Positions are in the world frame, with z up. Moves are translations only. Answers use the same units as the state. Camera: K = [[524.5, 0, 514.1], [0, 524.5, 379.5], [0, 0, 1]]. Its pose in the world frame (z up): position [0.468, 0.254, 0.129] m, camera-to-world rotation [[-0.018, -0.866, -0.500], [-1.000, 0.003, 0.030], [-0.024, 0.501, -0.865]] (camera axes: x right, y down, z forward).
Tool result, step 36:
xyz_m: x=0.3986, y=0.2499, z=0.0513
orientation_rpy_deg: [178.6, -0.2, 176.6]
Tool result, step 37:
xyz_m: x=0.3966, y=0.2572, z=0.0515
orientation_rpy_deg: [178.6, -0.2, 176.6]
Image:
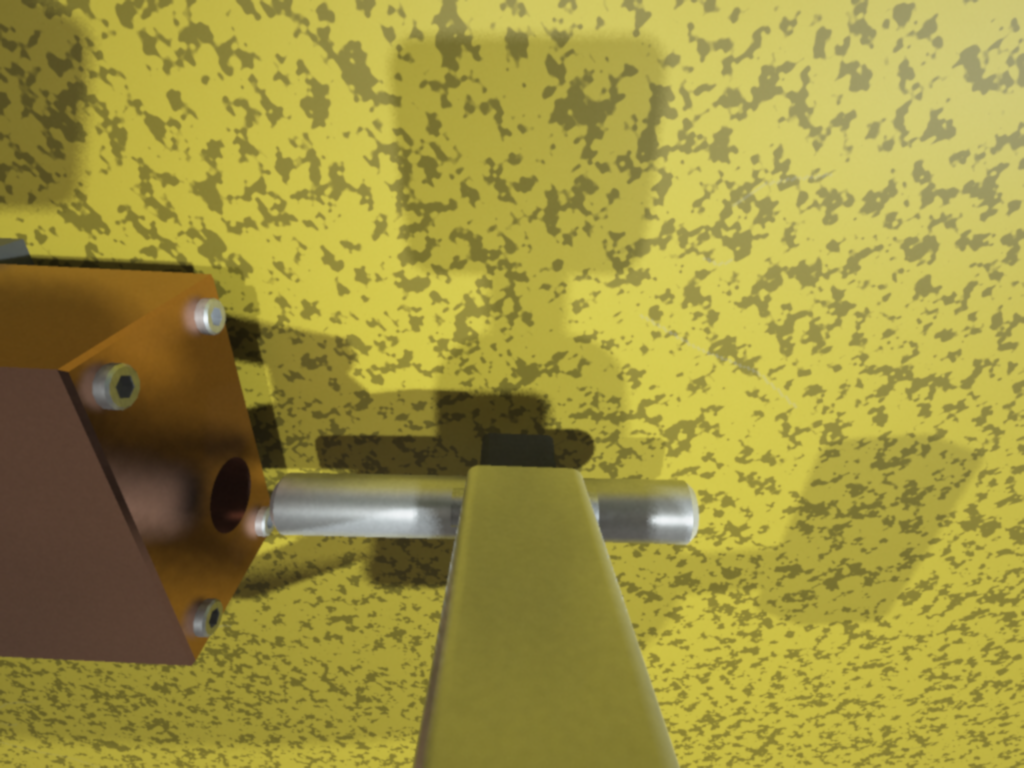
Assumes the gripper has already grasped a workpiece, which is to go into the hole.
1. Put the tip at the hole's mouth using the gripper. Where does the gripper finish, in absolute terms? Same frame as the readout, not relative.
x=0.3999, y=0.2654, z=0.0528

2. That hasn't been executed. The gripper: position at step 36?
x=0.3986, y=0.2499, z=0.0513
